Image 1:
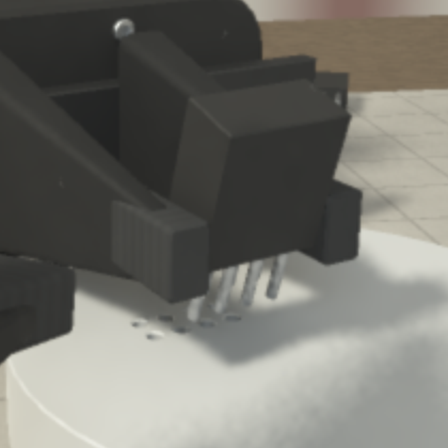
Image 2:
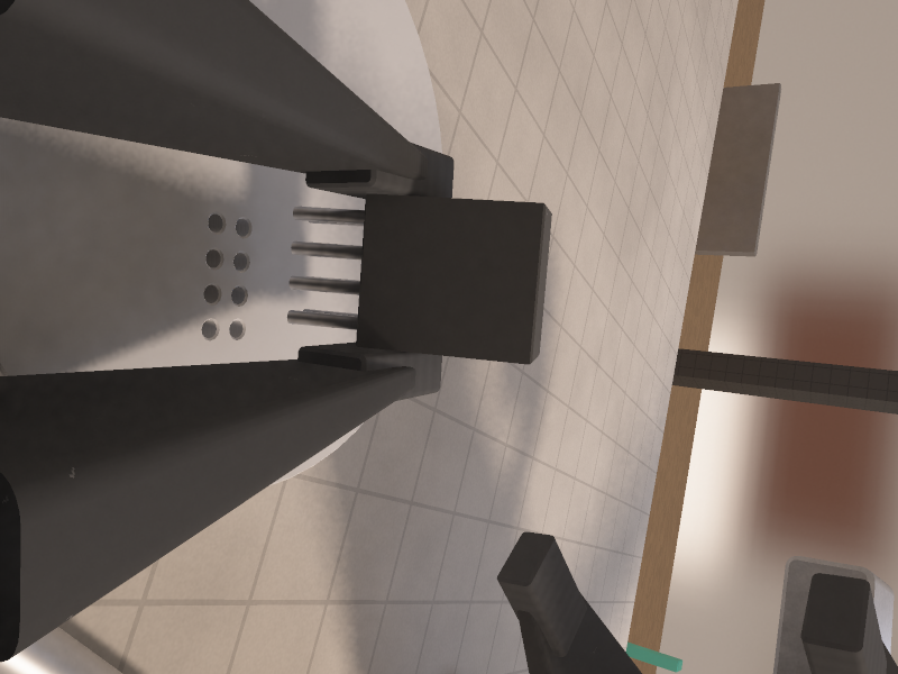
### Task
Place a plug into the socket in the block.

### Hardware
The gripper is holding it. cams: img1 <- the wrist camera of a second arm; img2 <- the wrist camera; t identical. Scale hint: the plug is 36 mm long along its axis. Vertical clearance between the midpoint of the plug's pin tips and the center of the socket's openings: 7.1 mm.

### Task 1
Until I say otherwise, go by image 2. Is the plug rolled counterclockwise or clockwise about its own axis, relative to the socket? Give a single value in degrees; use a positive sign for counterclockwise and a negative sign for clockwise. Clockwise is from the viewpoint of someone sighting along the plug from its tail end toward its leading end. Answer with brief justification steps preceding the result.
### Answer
Across its leading end, its midline runs from (297, 320) to (303, 209)
Matched to the socket, that would run from (296, 321) to (304, 209)
So it's rolled about 2° counterclockwise
So: 2

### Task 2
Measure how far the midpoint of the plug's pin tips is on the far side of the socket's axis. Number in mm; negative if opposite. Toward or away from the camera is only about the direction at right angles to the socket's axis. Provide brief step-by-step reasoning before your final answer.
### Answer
Image 2: leading end at (300, 265), socket at (227, 277)
Image 1: leading end at (224, 295), socket at (186, 320)
Let g be the gap along the axis, d the offset away from image 2's camera, and s the offset downward in image 2
s ≈ -2.5 mm
In image 2 it looks 10.4 mm out along the axis: 0.67 g + 0.75 d + 0.01 s = 10.4
In image 1 it looks 4.1 mm out along the axis: 0.9 g - 0.37 d - 0.23 s = 4.1
Solving: g = 7.0 mm, d = 7.6 mm
So: 7.6

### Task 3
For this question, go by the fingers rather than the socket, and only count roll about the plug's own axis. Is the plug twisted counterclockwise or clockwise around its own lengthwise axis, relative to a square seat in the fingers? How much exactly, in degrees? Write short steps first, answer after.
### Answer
Across its leading end, its midline runs from (297, 320) to (303, 209)
Square in the fingers, that would run from (297, 321) to (303, 209)
So it's rolled about 0°
So: 0°

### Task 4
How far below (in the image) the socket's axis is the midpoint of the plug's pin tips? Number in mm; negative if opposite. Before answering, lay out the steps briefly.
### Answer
Leading end at (300, 265), socket at (227, 277)
Gap along the axis ≈ 7.1 mm
Pushed straight in, it lands at (266, 263)
Its miss has a component of 16.6 px up in the image
Scale that way ≈ 6.62 px/mm
Offset = 16.6 / 6.62 = 2.5 mm
So: -2.5

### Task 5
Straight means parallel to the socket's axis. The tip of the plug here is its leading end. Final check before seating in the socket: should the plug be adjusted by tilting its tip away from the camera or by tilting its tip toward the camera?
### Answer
It should be adjusted by tilting its tip 18° away from the camera.

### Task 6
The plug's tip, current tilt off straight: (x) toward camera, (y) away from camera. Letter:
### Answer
x
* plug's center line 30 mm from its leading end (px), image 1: (261, 142)
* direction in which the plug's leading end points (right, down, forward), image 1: [-0.11, 0.83, 0.54]
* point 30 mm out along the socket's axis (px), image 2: (394, 290)
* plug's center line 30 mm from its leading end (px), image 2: (496, 281)
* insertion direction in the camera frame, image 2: [-0.86, -0.10, 0.51]
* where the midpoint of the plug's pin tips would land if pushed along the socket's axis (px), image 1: (223, 335)
